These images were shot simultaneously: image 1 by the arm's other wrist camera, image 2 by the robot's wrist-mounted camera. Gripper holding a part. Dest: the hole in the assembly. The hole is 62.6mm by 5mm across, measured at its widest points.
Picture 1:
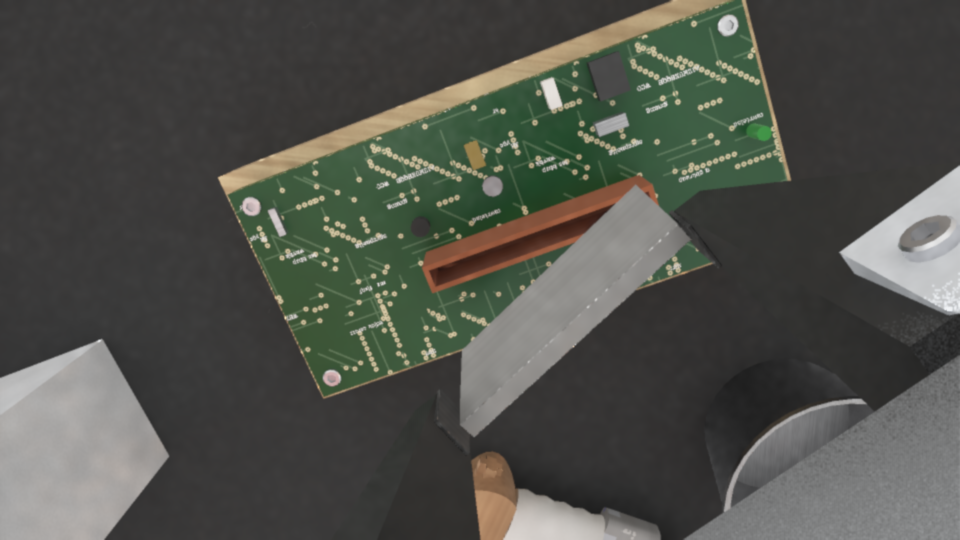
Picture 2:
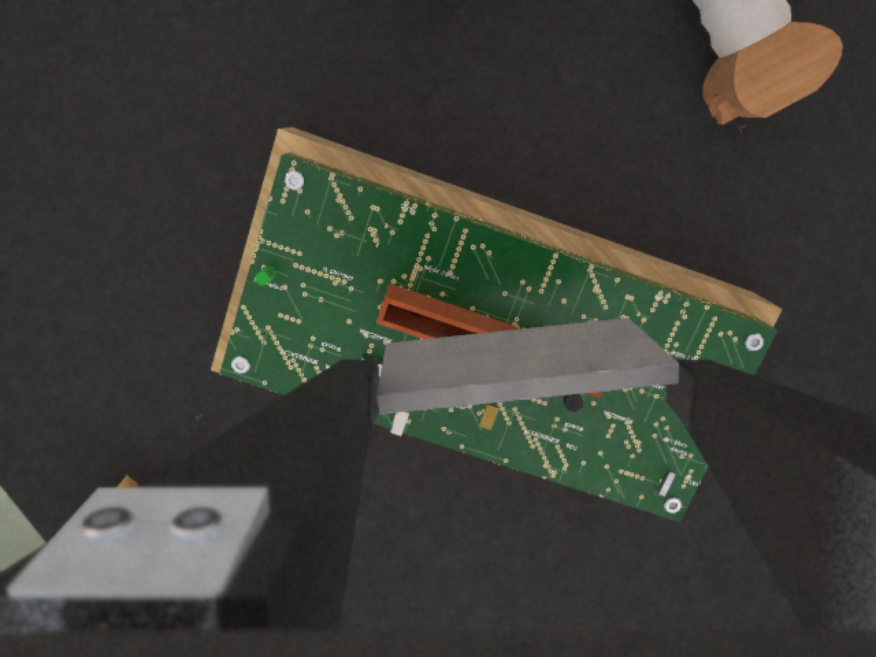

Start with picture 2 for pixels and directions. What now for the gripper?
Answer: Turn the part 25° clockwise, as seen from its back end. Shift the part 4.2 mm to the left and 5.5 mm further from the camera. Then push it straight in.

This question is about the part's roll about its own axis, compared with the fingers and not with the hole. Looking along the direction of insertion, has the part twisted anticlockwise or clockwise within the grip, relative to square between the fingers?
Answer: anticlockwise
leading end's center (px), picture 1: (551, 275)
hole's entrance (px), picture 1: (539, 240)
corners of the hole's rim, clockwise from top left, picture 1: (428, 270), (648, 191), (654, 208), (435, 286)
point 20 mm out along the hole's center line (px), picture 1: (546, 259)
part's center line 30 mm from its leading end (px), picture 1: (565, 320)
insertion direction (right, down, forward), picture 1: [0.00, -0.28, 0.96]
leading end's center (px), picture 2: (507, 338)
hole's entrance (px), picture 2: (494, 348)
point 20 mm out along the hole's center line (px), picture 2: (500, 373)
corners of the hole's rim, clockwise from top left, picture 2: (388, 303), (602, 376), (595, 391), (382, 320)
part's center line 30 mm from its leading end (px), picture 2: (522, 375)
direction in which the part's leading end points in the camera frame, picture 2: [-0.01, -0.25, 0.97]
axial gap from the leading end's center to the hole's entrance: 11.7 mm
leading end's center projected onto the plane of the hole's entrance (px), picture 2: (503, 325)
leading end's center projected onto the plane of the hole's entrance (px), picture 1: (547, 263)
